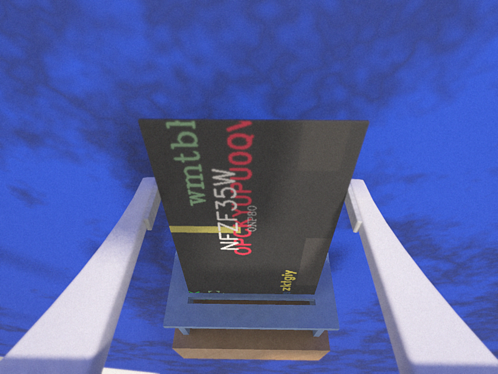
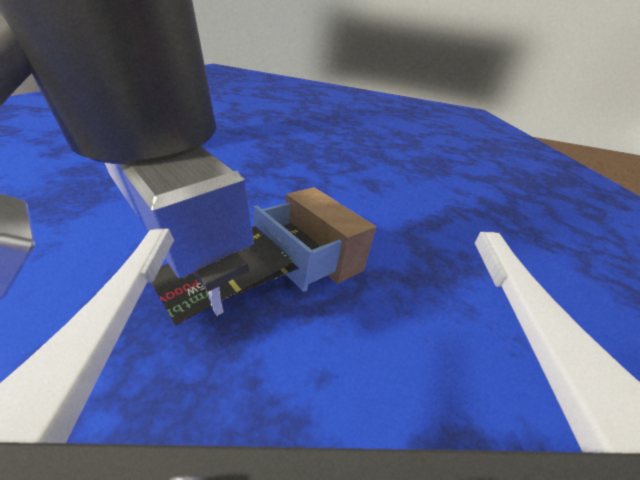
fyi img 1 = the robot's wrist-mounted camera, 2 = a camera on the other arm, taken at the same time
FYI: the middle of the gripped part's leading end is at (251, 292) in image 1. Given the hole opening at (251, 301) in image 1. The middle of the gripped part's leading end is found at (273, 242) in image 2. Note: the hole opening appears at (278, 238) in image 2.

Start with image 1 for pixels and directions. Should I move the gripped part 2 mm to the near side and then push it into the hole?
No. Tilt the gripped part's back end 9° to the near side, pivoting on its tip. Then make that move, and slide it straight in.
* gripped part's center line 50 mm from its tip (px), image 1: (252, 218)
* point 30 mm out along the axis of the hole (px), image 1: (251, 275)
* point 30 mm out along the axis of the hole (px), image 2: (243, 250)
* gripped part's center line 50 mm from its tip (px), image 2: (212, 271)
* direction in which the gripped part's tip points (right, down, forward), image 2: [0.76, -0.40, 0.51]
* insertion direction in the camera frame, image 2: [0.75, -0.28, 0.60]
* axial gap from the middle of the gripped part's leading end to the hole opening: 4 mm
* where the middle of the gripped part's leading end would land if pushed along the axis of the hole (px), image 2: (278, 241)
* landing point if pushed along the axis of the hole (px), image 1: (251, 295)
